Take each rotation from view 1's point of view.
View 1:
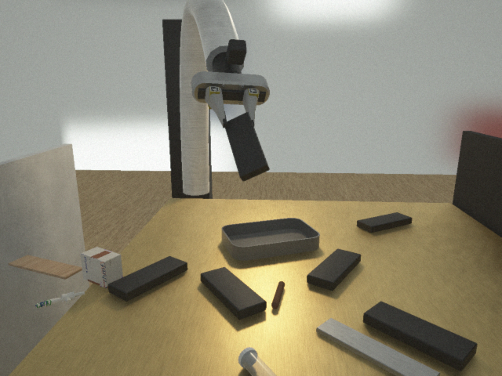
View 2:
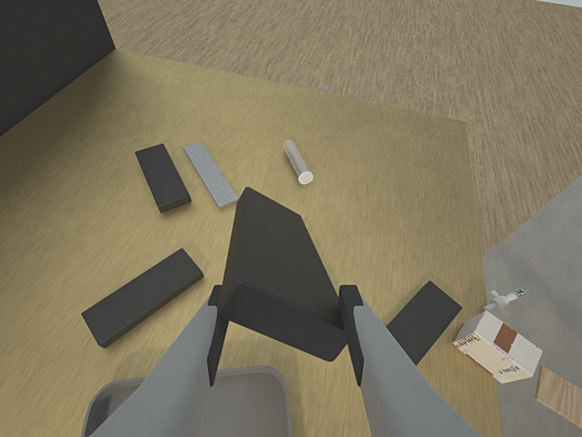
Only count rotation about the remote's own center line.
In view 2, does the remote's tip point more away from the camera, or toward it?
away

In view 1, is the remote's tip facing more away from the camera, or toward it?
toward

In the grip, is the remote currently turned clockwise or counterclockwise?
counterclockwise
